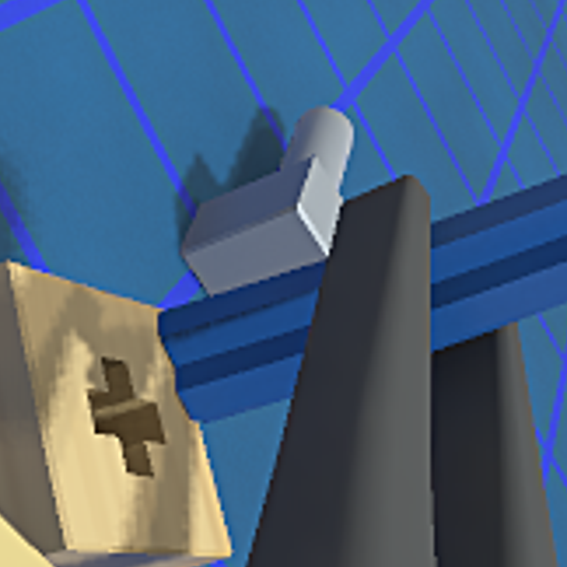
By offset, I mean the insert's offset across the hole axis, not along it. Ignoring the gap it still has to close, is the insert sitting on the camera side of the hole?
Yes
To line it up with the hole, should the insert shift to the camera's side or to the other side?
the other side
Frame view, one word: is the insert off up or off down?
up
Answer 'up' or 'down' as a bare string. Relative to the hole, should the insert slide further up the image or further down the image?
down
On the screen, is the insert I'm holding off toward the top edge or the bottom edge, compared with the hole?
top
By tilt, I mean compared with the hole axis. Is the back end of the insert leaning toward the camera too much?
No
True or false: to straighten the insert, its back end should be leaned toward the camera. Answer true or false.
true
